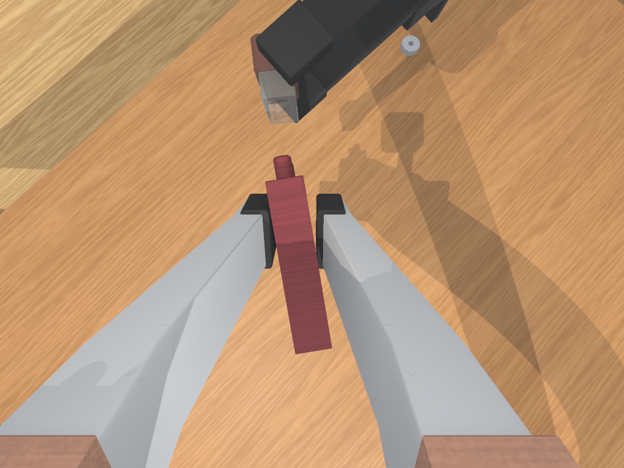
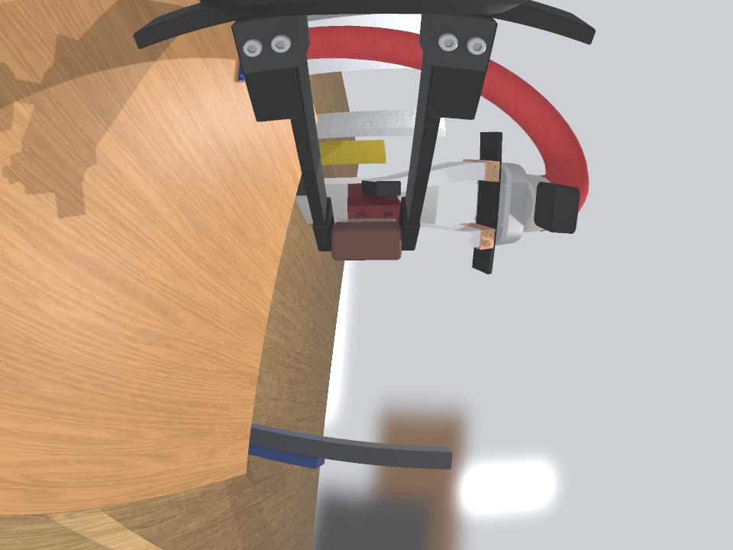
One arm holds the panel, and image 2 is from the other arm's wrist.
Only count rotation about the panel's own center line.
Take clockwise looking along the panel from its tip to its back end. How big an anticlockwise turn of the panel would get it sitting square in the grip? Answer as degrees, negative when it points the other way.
0
